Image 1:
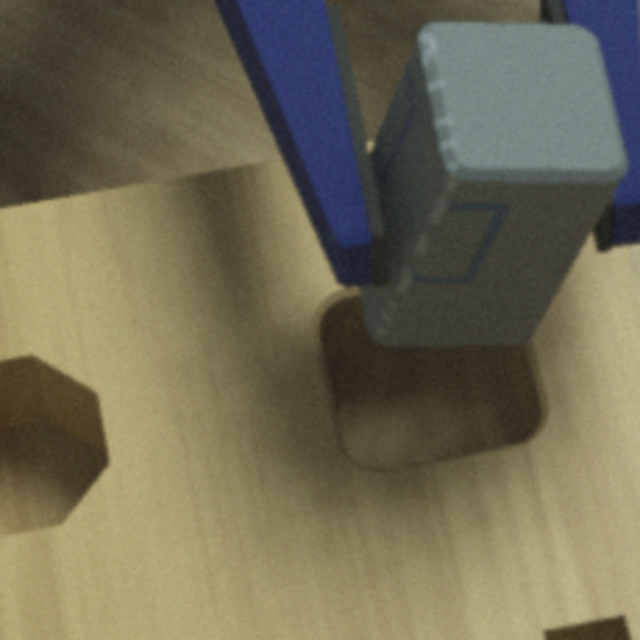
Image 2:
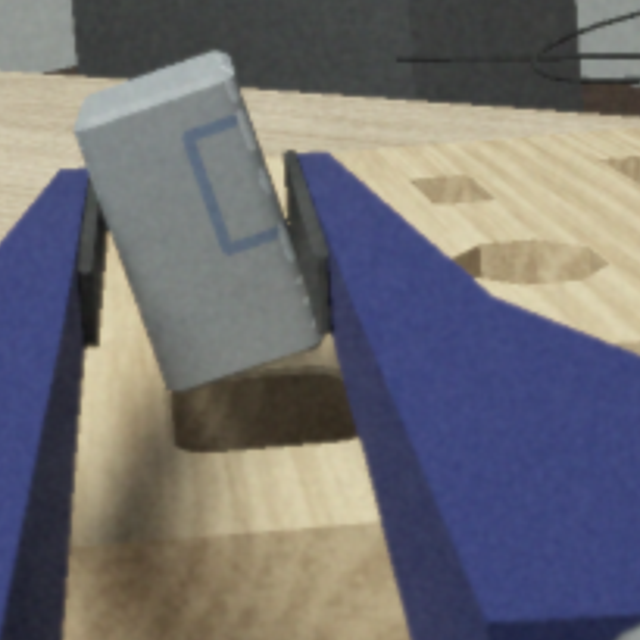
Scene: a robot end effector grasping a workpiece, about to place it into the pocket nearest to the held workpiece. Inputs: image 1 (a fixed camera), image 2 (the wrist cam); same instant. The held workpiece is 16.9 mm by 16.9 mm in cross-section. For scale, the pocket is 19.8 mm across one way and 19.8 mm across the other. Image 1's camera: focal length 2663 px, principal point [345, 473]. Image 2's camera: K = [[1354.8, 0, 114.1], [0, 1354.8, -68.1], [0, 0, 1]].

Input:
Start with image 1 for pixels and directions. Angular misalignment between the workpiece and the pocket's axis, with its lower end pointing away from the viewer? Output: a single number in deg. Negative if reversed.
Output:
-3

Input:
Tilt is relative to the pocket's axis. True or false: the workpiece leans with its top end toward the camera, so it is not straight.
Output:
False

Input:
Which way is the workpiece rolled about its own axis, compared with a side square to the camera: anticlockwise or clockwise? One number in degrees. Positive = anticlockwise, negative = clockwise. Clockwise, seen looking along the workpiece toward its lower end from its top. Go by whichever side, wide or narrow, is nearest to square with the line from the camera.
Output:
32

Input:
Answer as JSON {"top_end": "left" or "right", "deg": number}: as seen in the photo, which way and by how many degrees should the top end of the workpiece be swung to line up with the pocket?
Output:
{"top_end": "left", "deg": 15}

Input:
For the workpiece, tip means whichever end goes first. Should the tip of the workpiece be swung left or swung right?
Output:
It should be swung right.

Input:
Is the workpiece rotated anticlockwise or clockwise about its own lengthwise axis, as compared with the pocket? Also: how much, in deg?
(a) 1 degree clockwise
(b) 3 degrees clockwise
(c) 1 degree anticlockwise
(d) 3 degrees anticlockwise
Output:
b

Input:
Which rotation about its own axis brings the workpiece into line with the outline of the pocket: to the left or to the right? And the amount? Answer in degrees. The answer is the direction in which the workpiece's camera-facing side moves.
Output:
right, 3 degrees

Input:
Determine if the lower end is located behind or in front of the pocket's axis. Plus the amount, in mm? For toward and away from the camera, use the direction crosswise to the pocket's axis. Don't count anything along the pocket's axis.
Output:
behind, 5.3 mm

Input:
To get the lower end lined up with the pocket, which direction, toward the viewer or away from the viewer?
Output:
toward

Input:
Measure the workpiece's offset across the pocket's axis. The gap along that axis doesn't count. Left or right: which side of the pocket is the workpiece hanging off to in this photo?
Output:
right

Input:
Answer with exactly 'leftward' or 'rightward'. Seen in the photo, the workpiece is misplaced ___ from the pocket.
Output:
rightward
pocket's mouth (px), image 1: [429, 366]
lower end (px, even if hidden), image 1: [437, 274]
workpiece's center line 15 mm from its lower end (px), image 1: [481, 186]
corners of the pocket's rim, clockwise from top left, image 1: [311, 300], [505, 264], [550, 435], [351, 473]
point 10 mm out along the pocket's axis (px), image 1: [430, 315]
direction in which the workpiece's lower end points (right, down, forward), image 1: [-0.23, 0.47, 0.85]
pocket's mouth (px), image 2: [262, 406]
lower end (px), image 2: [244, 344]
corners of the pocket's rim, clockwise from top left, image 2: [167, 379], [338, 365], [372, 437], [176, 453]
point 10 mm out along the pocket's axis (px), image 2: [255, 315]
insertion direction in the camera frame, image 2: [0.08, 1.00, 0.05]
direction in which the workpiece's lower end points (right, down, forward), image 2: [0.34, 0.94, 0.04]
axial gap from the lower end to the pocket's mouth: 8.7 mm
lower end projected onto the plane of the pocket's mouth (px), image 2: [250, 426]
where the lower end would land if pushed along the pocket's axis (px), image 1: [437, 320]
